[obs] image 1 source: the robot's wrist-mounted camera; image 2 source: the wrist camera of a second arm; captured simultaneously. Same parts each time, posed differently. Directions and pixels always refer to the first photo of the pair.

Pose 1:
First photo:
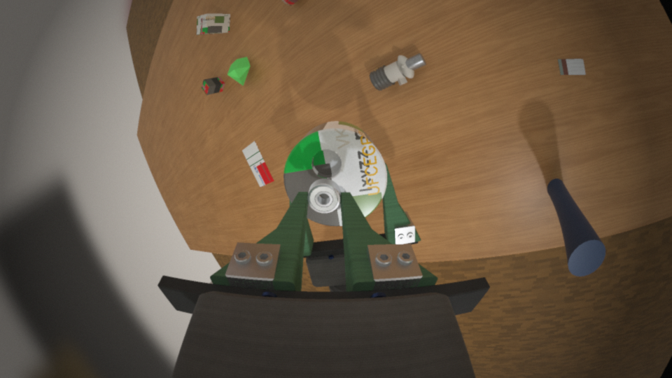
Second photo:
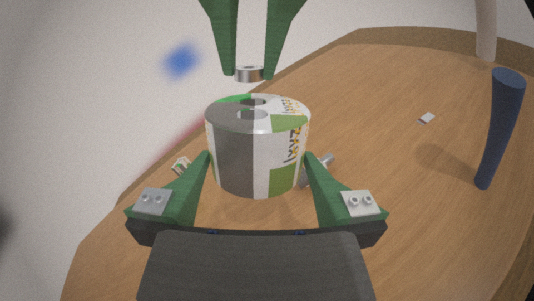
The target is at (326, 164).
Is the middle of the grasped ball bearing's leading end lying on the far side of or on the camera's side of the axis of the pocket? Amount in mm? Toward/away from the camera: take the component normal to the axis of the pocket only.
Far side, 12.0 mm
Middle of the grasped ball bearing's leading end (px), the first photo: (324, 193)
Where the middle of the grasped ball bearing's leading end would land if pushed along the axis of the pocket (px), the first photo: (326, 182)
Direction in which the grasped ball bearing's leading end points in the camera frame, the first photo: [0.07, -0.42, 0.90]

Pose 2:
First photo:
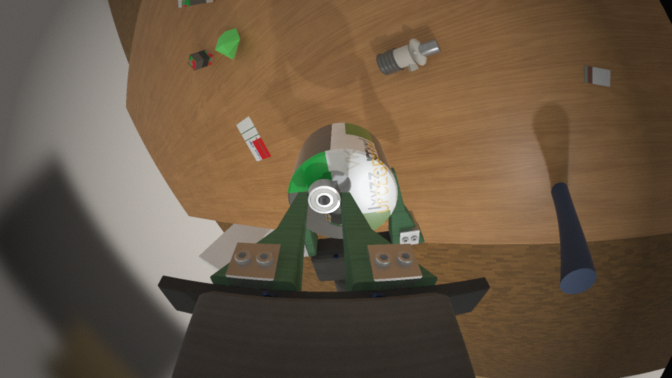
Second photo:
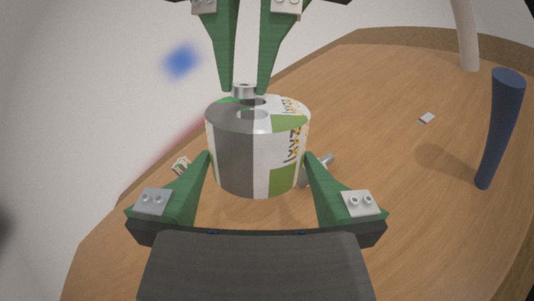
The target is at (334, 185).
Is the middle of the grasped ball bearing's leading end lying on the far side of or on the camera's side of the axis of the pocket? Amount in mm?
Far side, 2.7 mm
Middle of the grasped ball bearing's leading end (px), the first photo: (324, 193)
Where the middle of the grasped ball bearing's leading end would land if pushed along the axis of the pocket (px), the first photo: (324, 188)
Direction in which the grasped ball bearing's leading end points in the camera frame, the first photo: [-0.01, -0.52, 0.85]

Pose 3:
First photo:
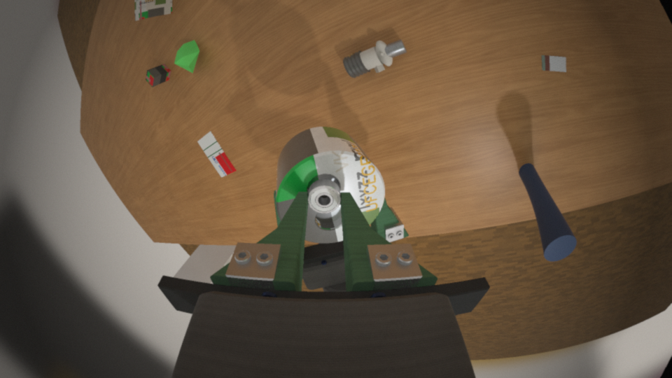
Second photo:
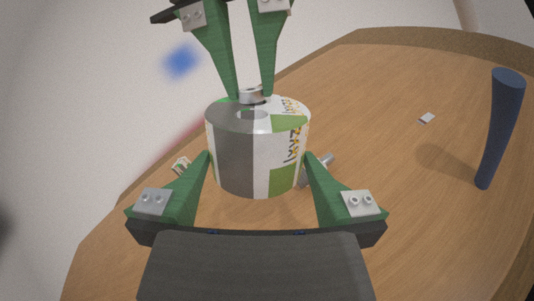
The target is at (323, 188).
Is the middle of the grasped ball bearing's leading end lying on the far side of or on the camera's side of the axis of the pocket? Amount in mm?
Far side, 1.8 mm
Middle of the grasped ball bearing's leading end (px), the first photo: (324, 193)
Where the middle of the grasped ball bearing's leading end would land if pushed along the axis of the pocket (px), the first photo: (323, 191)
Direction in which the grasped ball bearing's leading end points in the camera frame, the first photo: [-0.01, -0.52, 0.85]

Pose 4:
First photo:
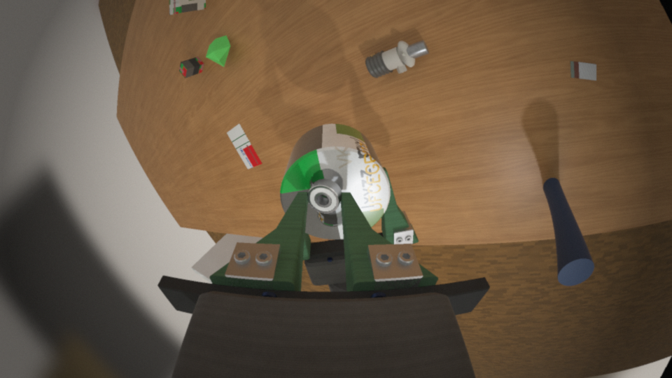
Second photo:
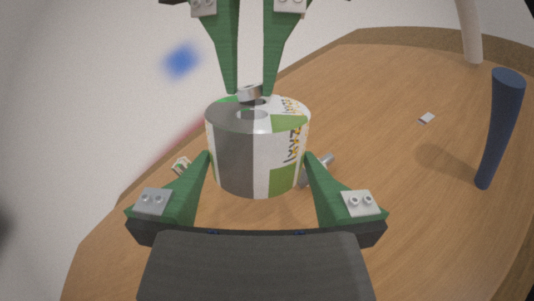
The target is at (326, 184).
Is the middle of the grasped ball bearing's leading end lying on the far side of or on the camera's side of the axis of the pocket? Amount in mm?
Far side, 3.7 mm
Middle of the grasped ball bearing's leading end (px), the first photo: (326, 193)
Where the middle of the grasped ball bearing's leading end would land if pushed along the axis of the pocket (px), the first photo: (326, 189)
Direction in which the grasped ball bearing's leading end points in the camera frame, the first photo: [0.26, -0.50, 0.83]

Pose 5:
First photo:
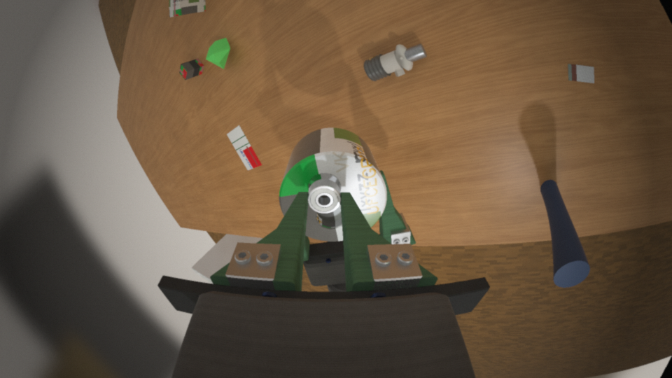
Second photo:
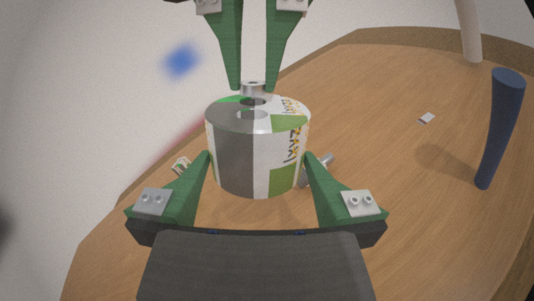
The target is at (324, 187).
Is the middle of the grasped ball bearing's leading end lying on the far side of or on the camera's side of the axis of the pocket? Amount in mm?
0.0 mm
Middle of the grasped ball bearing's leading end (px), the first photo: (324, 193)
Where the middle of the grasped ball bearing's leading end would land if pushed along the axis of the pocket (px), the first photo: (324, 187)
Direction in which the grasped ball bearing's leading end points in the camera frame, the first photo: [-0.01, -0.52, 0.85]

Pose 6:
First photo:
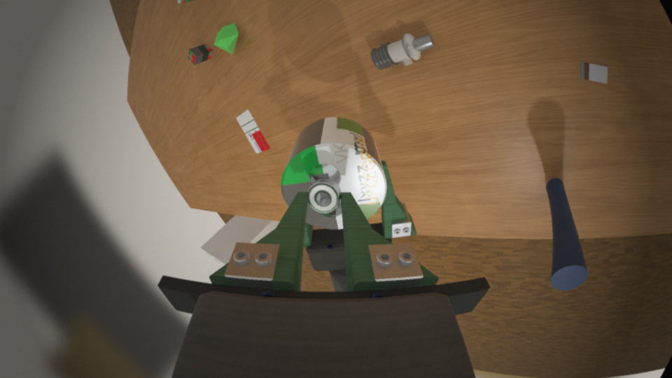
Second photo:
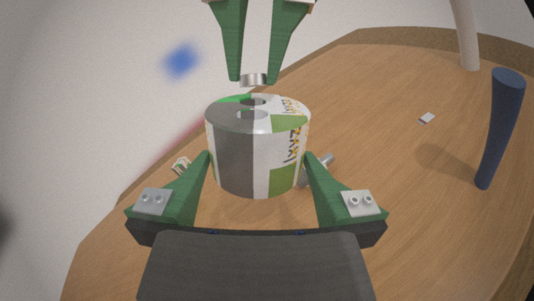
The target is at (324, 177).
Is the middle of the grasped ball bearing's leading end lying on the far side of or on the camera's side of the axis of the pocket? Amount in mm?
Far side, 3.2 mm
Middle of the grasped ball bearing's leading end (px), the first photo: (325, 193)
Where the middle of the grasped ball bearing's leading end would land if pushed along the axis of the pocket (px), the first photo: (326, 182)
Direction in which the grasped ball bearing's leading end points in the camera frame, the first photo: [0.20, -0.34, 0.92]
